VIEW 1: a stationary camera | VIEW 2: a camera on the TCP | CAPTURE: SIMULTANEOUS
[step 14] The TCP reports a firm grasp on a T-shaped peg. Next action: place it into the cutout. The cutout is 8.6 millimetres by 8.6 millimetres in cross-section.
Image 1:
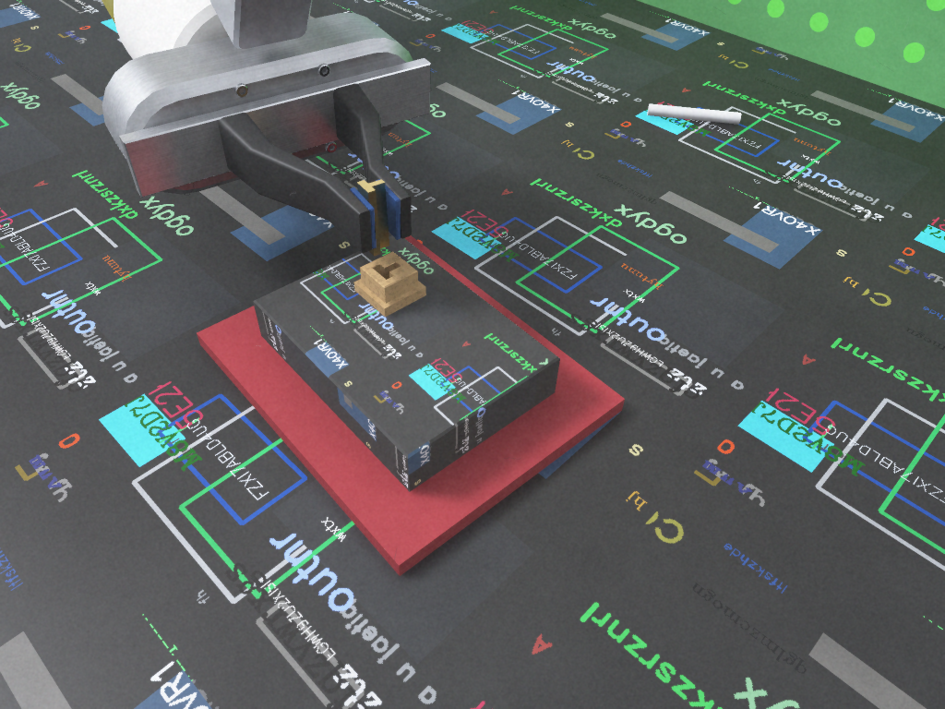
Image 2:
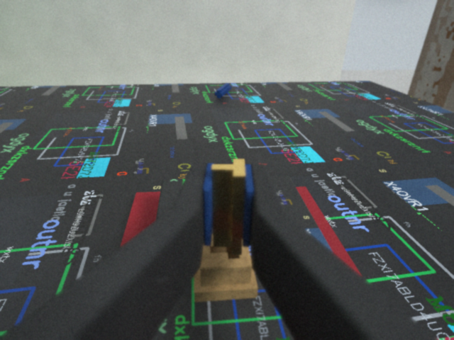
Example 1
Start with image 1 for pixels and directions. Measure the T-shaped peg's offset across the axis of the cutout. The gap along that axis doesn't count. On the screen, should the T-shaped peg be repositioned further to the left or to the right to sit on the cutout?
It should be repositioned further to the right.
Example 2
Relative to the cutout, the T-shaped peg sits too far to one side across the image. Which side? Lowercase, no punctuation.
left
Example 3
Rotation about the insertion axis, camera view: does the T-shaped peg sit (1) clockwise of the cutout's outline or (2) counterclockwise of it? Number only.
1
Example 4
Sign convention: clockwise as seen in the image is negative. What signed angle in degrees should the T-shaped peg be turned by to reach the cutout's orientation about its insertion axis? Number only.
7.0
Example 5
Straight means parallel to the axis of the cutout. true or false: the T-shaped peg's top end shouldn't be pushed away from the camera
true
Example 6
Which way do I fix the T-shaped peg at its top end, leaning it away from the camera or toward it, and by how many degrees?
Toward the camera, 2.9°
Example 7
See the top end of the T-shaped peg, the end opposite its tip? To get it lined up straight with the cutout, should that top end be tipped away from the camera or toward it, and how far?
Toward the camera, 2.9 degrees.
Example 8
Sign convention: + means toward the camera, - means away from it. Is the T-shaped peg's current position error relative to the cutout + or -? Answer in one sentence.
The error is -.
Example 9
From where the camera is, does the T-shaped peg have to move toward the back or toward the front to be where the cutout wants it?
front
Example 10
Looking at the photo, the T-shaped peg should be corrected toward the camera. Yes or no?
Yes
